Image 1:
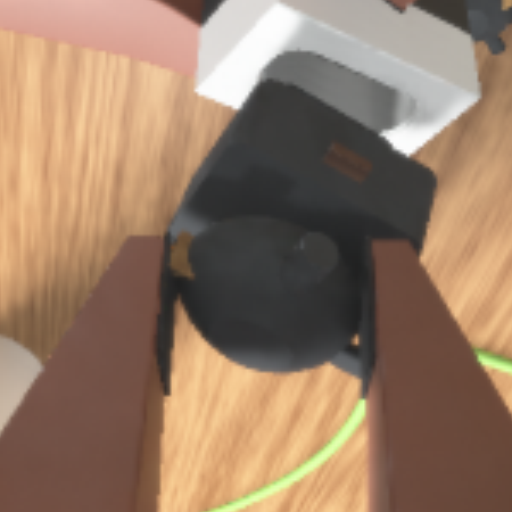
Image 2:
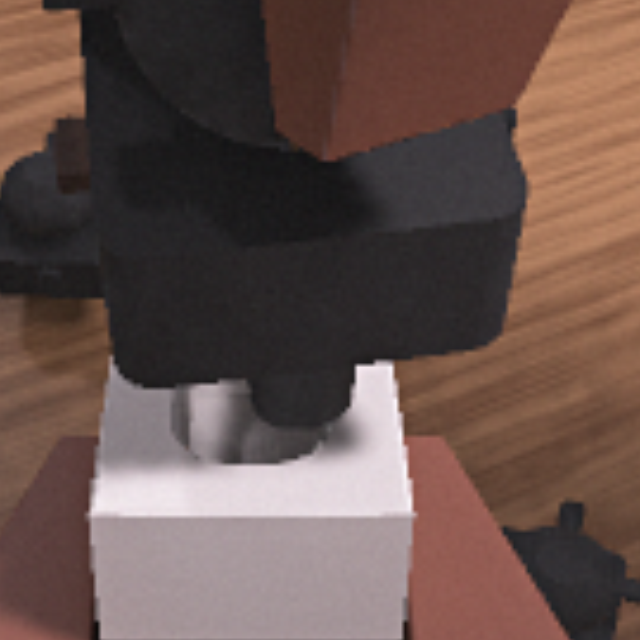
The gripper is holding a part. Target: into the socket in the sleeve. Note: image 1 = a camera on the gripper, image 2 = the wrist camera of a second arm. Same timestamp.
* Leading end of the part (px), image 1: (329, 127)
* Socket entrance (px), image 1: (339, 96)
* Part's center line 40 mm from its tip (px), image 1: (254, 335)
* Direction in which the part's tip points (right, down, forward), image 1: [0.27, -0.56, 0.78]
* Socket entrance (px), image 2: (251, 362)
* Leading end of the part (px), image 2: (286, 320)
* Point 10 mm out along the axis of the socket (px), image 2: (251, 254)
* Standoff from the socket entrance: 4 mm
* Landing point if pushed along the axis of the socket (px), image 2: (285, 362)
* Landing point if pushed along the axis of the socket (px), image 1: (329, 106)
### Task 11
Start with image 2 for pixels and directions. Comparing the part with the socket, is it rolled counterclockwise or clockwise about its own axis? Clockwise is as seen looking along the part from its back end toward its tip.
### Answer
Counterclockwise
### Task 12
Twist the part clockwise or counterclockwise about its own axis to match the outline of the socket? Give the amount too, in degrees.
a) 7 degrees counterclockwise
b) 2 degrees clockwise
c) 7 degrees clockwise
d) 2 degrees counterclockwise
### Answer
c
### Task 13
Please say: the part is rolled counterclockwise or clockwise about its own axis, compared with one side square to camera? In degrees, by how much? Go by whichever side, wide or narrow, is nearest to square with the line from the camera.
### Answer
Counterclockwise, 9 degrees
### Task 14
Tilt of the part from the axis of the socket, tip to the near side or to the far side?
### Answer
Far side
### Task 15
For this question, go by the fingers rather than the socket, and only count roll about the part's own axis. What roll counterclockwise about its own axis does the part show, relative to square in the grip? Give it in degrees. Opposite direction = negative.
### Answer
-26
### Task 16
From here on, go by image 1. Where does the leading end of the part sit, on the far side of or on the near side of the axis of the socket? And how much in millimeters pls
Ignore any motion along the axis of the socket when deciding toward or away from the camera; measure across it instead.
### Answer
Far side, 2 mm
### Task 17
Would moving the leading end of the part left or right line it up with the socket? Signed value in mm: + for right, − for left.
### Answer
2
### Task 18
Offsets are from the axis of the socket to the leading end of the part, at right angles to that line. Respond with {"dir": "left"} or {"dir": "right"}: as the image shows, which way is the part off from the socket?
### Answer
{"dir": "left"}
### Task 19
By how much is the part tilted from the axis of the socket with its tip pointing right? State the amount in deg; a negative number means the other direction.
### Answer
14
